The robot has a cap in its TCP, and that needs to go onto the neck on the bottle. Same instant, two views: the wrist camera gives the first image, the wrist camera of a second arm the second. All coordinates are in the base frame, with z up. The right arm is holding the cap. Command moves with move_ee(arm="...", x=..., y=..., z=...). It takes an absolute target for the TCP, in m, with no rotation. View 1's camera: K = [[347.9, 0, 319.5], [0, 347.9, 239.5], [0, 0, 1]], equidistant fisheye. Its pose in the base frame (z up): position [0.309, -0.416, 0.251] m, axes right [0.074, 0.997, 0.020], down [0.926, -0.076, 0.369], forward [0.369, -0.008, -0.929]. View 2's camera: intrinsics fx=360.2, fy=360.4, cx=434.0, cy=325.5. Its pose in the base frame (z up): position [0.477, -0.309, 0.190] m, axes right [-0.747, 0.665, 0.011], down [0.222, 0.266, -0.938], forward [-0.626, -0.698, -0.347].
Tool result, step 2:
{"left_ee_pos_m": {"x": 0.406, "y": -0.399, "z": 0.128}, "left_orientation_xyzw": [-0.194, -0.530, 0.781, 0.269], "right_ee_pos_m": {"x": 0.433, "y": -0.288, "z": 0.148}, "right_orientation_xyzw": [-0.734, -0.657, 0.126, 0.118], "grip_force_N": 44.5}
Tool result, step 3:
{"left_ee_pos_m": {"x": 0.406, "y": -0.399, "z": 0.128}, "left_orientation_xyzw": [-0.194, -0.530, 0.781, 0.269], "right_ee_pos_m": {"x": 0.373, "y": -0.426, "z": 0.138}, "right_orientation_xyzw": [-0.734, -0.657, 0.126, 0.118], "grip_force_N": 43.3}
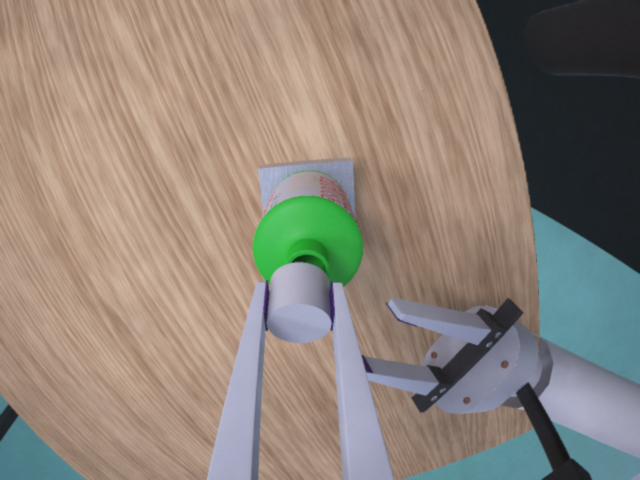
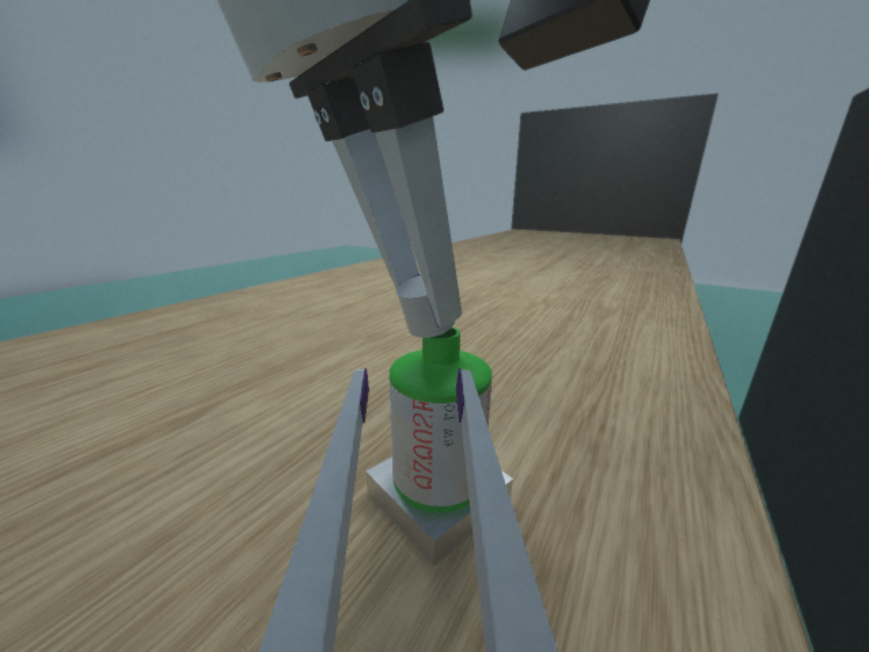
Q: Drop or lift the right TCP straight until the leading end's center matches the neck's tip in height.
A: move_ee(arm="right", x=0.373, y=-0.426, z=0.135)
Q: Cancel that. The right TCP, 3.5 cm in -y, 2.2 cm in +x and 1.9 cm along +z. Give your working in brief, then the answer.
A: Now at {"x": 0.373, "y": -0.426, "z": 0.138}
Move by {"x": 0.022, "y": -0.035, "z": 0.019}
x: 0.373 + 0.022 = 0.395
y: -0.426 - 0.035 = -0.461
z: 0.138 + 0.019 = 0.157
So: move_ee(arm="right", x=0.395, y=-0.461, z=0.157)
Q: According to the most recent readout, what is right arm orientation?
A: [-0.734, -0.657, 0.126, 0.118]
